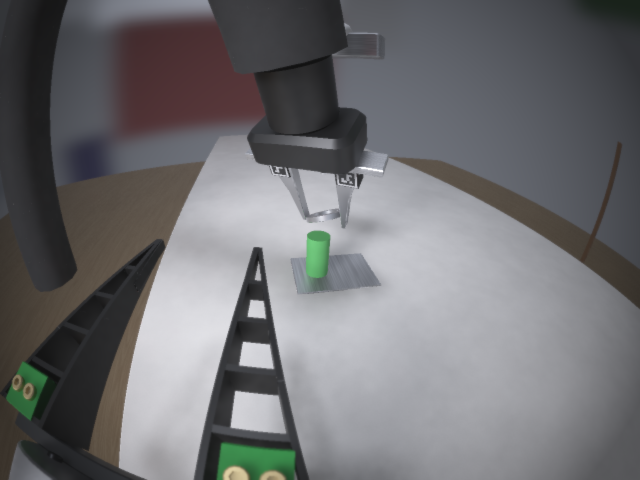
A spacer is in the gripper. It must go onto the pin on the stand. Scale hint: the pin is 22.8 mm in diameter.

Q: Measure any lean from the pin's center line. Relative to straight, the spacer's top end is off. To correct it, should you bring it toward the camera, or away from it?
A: toward
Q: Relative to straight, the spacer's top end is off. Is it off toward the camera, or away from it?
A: away
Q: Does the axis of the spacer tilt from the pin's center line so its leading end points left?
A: no
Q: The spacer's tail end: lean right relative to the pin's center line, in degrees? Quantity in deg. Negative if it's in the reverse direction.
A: -15
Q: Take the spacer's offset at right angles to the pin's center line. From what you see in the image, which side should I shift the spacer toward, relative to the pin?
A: The left
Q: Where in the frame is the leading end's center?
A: (326, 217)
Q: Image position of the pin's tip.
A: (318, 235)
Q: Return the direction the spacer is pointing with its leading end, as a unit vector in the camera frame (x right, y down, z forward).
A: [0.21, 0.96, 0.21]
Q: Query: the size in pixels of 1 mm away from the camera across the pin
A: 0.5
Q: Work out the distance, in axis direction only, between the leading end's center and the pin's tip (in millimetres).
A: 20 mm
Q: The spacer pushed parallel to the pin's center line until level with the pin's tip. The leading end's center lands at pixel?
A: (325, 236)
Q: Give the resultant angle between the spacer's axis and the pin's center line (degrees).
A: 22 degrees
